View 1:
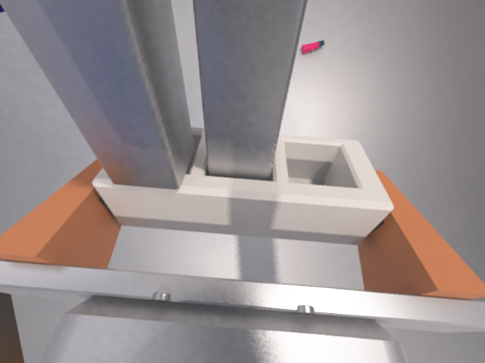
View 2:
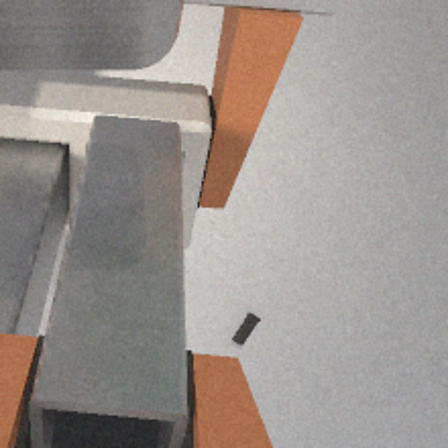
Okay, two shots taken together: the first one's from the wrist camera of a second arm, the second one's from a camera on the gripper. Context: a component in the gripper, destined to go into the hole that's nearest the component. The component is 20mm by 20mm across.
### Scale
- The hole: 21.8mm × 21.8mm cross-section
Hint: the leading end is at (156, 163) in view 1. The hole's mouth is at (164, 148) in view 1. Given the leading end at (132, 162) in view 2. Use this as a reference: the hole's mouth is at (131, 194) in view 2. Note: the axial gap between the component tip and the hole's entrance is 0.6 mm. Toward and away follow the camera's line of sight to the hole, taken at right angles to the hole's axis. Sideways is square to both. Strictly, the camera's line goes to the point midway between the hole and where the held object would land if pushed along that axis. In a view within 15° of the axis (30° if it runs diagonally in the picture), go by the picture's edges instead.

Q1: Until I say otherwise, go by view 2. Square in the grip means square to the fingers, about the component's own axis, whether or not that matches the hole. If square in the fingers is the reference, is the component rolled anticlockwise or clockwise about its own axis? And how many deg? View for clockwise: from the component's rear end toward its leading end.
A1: 0.0°

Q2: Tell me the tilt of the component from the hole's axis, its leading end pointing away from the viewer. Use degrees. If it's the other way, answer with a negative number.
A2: 1.1

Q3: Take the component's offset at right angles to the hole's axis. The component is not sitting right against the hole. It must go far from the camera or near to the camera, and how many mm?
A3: Far from the camera, by 8.6 mm.

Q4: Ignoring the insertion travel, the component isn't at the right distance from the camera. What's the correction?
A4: Move it farther from the camera.
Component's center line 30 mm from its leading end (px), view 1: (120, 59)
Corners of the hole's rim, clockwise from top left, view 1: (145, 128), (202, 133), (188, 172), (118, 166)
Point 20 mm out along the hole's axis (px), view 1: (149, 90)
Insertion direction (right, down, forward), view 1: [-0.05, 0.68, 0.73]
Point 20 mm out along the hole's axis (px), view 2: (126, 239)
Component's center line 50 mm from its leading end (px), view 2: (120, 290)
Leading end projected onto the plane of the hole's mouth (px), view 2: (132, 160)
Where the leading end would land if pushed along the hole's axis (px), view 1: (157, 164)
